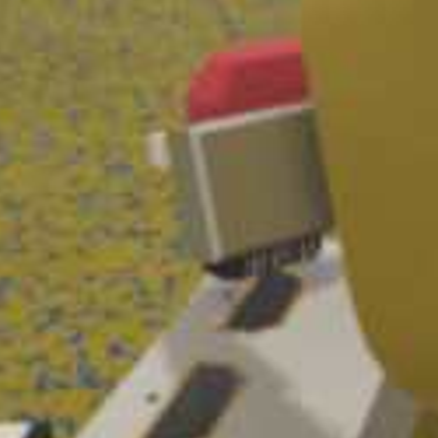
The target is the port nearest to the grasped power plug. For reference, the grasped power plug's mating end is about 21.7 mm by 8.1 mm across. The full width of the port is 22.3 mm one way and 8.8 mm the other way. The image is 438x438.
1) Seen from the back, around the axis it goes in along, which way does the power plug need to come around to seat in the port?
Counterclockwise
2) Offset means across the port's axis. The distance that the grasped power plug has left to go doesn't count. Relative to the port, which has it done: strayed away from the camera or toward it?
away
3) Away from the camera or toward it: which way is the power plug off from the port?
away
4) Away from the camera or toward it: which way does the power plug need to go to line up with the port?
toward
